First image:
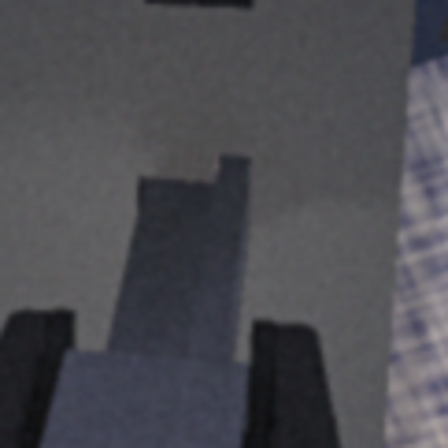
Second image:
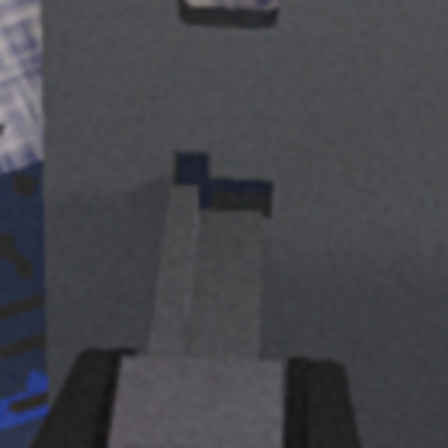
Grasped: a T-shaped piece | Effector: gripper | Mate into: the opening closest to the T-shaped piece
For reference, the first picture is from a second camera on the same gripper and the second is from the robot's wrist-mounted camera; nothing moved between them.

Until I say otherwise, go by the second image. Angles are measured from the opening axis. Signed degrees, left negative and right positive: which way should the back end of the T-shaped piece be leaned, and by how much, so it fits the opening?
-2.1°
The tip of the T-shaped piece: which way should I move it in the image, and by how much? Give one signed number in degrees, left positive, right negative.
-2.1°
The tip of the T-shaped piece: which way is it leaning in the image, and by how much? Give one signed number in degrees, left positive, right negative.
2.1°
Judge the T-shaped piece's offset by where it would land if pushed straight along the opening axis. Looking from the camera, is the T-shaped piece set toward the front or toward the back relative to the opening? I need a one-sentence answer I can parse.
It is set toward the back.
